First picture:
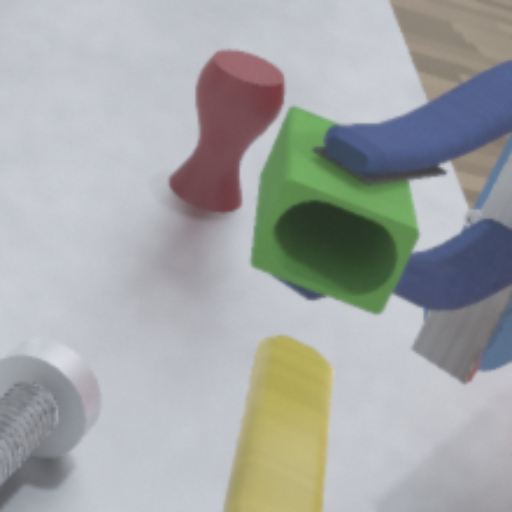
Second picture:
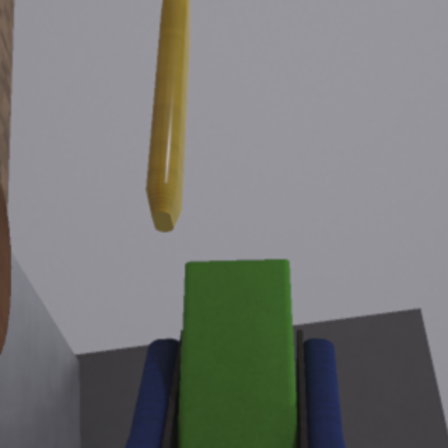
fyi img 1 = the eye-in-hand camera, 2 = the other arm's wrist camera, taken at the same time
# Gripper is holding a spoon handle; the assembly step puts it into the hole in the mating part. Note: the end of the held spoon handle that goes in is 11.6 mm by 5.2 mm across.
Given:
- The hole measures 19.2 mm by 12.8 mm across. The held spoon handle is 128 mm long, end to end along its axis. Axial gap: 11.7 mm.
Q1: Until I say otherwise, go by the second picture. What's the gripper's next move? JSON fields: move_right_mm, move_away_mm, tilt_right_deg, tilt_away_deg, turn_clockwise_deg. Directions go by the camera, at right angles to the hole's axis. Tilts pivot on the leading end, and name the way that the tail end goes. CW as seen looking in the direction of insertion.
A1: {"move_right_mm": 12.2, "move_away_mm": -1.6, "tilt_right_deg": 0, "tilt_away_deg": -3, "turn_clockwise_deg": -3}
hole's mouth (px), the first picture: [334, 248]
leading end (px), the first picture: [296, 350]
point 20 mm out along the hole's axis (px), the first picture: [337, 305]
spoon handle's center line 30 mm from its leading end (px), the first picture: [281, 458]
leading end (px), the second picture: [162, 222]
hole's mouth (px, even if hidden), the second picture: [238, 288]
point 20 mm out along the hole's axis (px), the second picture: [237, 172]
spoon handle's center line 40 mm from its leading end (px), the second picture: [175, 38]
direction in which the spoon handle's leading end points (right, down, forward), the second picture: [0.05, 0.74, -0.67]
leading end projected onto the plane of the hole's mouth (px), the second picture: [158, 292]
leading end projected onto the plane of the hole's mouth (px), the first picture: [297, 315]
